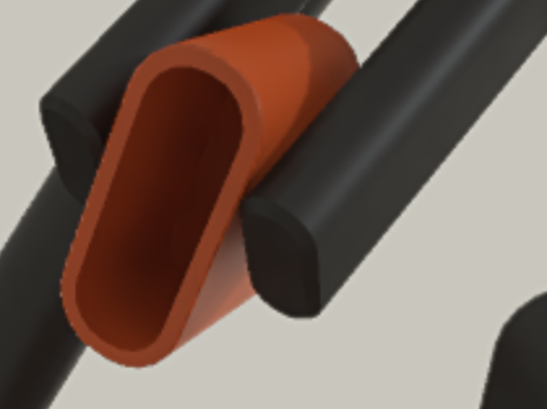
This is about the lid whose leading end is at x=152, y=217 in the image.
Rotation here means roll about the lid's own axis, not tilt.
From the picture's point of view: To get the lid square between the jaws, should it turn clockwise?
no
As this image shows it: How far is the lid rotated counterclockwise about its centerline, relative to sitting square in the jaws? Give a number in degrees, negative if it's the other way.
-6
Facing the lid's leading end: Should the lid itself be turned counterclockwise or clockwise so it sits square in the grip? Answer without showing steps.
counterclockwise
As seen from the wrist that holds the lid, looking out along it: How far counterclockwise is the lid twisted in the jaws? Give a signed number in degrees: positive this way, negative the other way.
+6
